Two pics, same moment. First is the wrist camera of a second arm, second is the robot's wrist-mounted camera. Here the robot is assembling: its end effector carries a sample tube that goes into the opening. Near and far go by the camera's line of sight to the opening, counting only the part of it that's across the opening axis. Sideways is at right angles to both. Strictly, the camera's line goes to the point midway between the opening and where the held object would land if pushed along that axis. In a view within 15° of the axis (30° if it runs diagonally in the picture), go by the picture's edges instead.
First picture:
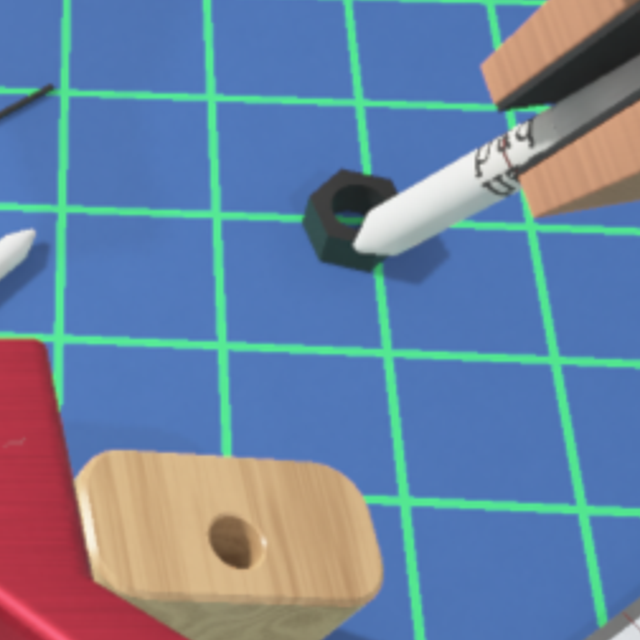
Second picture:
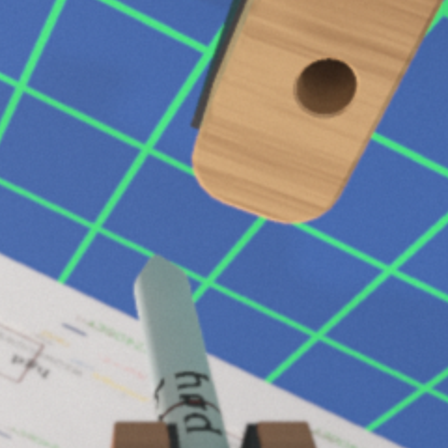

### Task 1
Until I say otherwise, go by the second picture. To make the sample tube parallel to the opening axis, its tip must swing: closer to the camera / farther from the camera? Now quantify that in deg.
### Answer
Closer, 1°
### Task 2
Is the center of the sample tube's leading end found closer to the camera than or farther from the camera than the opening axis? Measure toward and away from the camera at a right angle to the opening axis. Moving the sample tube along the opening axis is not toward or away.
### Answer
Farther
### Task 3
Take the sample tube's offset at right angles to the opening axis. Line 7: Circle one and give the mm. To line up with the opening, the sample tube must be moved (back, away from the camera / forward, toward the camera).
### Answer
Forward, toward the camera, 1.9 mm
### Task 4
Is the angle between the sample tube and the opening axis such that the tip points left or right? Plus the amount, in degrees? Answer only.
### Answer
Left, 16°
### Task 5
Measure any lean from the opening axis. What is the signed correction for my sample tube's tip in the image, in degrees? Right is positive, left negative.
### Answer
16°
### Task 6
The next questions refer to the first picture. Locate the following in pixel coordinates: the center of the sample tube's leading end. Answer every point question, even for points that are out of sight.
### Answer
(359, 246)
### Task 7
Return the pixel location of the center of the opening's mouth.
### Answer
(237, 541)
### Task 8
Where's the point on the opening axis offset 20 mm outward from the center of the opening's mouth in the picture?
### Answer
(282, 496)
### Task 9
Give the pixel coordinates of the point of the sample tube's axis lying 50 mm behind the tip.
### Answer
(564, 132)
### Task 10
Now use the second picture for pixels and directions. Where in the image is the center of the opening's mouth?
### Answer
(326, 87)
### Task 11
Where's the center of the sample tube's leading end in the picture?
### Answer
(155, 260)
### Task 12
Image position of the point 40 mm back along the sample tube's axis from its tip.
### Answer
(189, 416)
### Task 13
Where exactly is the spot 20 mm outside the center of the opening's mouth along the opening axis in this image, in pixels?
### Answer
(320, 131)
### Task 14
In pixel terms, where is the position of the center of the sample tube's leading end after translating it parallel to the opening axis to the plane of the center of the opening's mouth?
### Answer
(211, 78)
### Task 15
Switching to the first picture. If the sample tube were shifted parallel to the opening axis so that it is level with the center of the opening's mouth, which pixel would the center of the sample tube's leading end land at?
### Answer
(189, 443)
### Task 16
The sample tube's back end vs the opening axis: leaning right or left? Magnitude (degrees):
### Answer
Right, 14°
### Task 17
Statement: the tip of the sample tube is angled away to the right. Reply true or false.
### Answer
false
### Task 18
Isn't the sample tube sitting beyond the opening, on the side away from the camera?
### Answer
Yes
